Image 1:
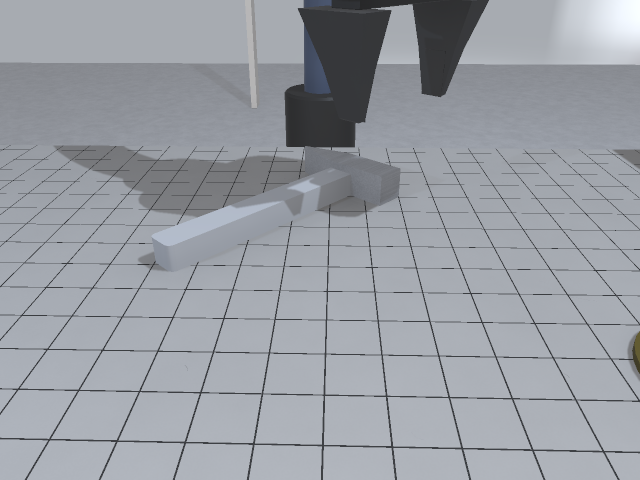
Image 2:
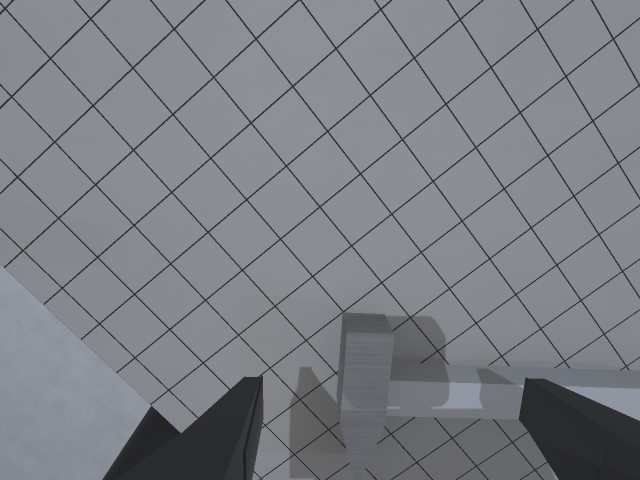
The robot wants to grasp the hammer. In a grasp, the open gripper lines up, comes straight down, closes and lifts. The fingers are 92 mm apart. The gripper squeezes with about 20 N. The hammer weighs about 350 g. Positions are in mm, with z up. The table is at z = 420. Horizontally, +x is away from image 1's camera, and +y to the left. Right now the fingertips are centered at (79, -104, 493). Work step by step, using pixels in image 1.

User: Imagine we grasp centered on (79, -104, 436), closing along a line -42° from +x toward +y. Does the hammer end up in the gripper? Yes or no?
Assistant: Open fingertips: (352, 200) and (424, 166)
Their height above the table: 16 mm
Way in: clear.
The fingers overlap it by 8 mm from their tips.
Width at the pads: 23 mm
Once gripped, the pads press on it head-on.
Weight: about 350 g
Center of mass: (345, 178), 36 mm horizontally from the middle of where it's gripped
The pads can hold that.
Answer: Yes
